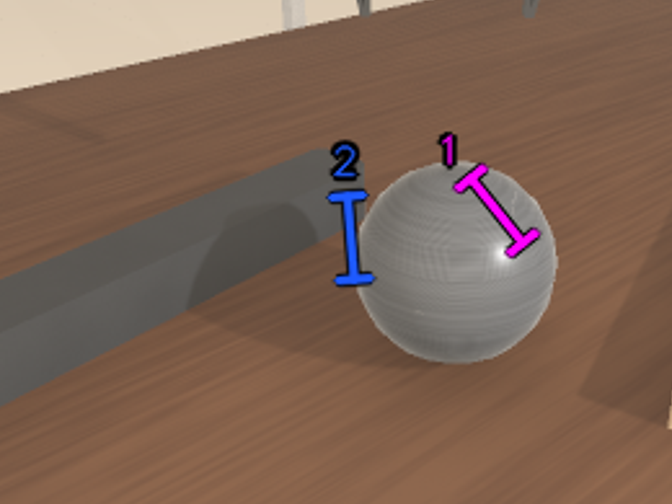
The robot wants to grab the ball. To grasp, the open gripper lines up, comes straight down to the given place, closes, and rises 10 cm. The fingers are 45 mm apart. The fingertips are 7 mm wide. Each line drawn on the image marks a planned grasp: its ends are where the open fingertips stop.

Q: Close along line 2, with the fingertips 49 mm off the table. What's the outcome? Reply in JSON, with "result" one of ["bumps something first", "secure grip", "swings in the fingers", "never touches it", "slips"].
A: {"result": "never touches it"}
